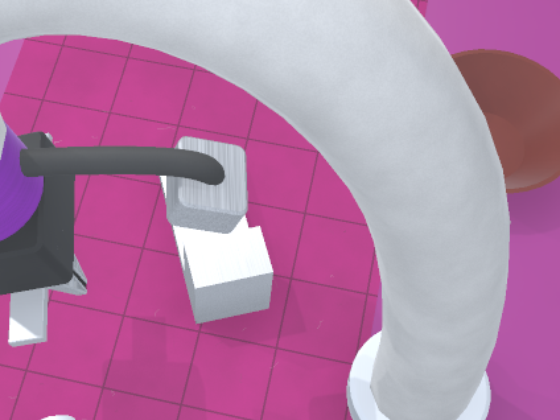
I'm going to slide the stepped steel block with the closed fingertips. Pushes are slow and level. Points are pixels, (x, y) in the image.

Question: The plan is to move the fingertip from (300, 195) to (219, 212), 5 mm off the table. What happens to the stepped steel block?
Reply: It slides, and turns counterclockwise by about 20° (seen from above).
